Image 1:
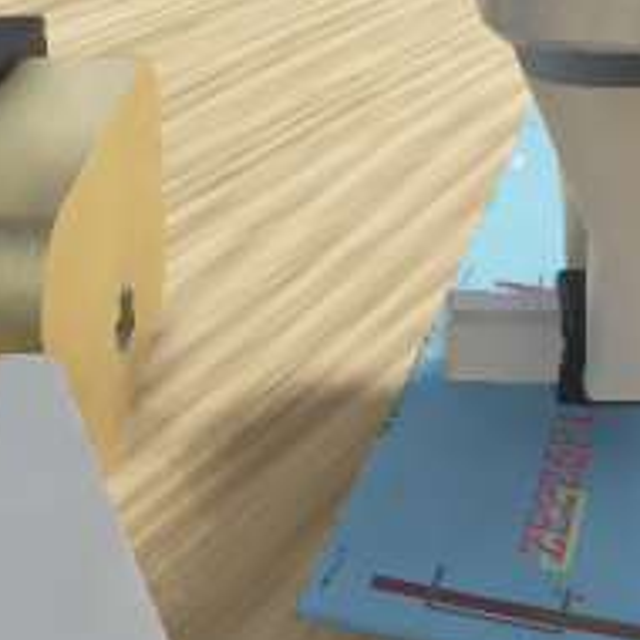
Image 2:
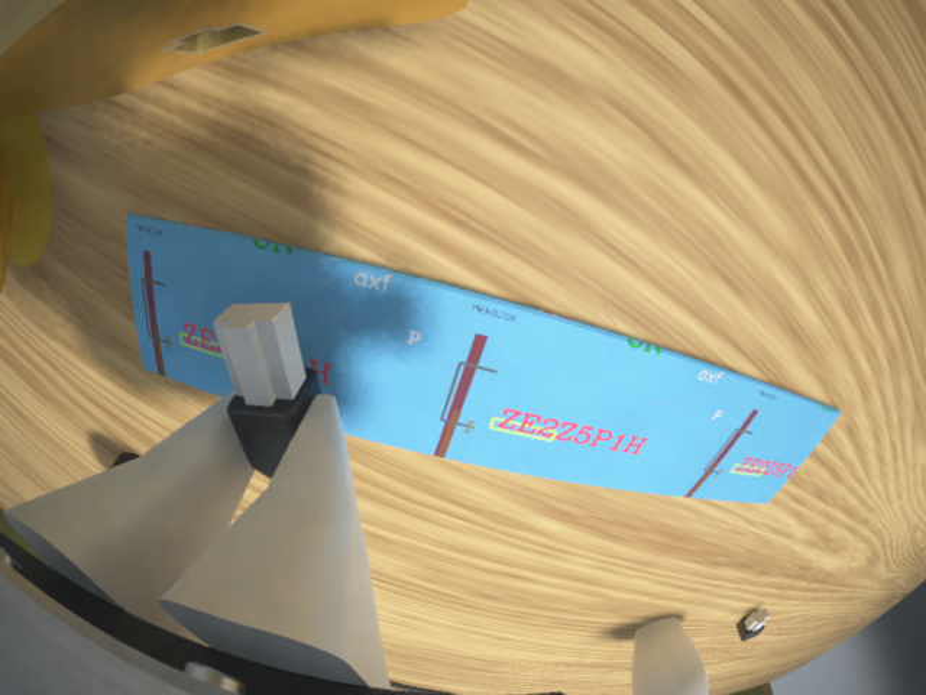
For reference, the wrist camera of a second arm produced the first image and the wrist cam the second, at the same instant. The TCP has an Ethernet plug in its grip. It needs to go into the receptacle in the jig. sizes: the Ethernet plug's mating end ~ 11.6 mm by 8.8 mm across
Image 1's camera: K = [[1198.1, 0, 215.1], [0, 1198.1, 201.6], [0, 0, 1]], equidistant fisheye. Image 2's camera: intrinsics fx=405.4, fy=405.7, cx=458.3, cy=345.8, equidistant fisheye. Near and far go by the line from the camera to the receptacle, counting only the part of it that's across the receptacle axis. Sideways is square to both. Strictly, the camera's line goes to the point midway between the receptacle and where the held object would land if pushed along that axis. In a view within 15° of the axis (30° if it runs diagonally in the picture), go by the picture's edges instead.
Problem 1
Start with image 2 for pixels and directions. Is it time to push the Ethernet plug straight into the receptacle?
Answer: Yes. It's lined up and straight, so slide it straight in.
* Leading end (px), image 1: [445, 335]
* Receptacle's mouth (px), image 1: [125, 326]
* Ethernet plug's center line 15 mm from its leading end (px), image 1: [556, 336]
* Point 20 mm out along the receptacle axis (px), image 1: [273, 331]
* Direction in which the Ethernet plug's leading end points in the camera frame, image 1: [-0.99, -0.02, 0.13]
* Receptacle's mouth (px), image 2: [215, 39]
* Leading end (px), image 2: [250, 311]
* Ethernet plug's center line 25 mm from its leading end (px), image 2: [284, 429]
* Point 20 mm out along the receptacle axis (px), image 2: [224, 170]
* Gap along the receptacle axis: 42.7 mm
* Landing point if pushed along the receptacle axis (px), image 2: [216, 39]
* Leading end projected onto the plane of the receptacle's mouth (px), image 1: [125, 326]
